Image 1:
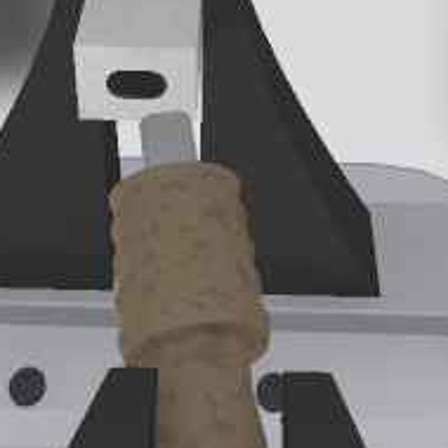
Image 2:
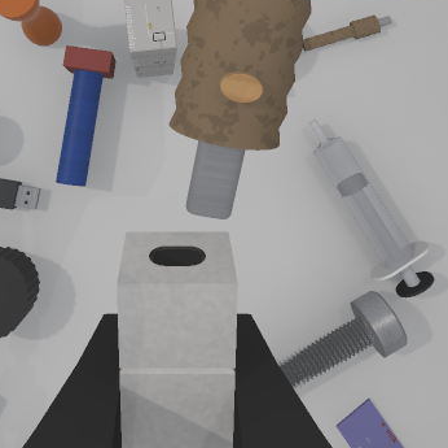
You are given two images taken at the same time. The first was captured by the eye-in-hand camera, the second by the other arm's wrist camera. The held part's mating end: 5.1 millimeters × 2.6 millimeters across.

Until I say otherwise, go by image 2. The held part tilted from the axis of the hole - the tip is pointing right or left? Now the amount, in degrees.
10° left
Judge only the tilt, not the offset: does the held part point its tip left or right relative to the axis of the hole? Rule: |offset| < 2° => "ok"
Left
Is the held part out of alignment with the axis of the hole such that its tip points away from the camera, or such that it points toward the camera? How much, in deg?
0°
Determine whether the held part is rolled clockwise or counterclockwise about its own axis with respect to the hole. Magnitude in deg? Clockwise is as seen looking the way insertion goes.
0°
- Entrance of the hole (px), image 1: (136, 84)
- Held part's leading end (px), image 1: (165, 121)
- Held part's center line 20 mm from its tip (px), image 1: (189, 294)
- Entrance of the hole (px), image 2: (177, 255)
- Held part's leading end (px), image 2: (207, 211)
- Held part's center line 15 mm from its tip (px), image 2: (235, 82)
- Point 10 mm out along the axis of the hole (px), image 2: (177, 173)
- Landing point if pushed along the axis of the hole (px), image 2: (207, 255)
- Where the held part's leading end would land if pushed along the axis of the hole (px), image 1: (169, 84)
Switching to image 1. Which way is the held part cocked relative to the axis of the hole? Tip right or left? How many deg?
10° left
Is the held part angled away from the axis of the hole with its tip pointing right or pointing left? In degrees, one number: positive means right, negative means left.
-10
